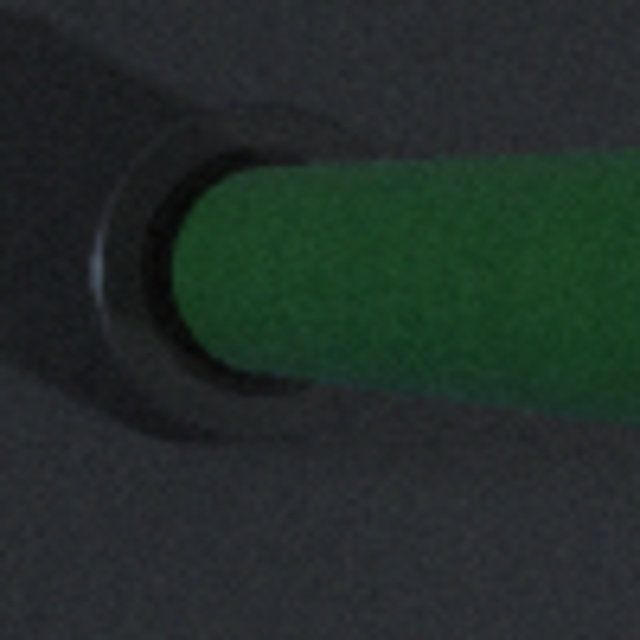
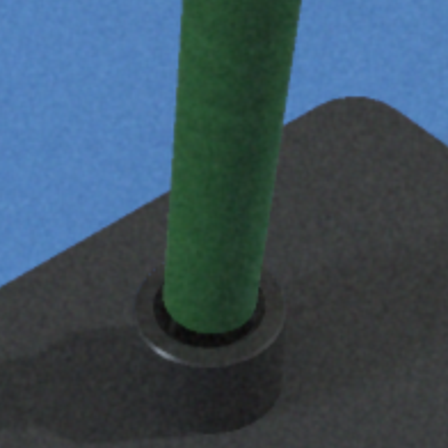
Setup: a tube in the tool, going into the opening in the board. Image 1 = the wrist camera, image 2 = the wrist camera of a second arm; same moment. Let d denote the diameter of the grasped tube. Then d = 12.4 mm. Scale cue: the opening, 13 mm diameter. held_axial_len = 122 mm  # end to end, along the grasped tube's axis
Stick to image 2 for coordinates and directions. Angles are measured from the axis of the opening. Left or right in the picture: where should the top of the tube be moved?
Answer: Left
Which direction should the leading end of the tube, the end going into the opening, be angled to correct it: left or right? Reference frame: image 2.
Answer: right
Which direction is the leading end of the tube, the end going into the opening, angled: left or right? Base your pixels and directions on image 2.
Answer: left
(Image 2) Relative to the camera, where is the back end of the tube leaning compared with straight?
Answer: Toward the camera
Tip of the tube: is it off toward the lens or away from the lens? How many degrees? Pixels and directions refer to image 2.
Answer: Away from the lens, 2°
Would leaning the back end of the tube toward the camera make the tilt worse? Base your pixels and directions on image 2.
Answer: Yes
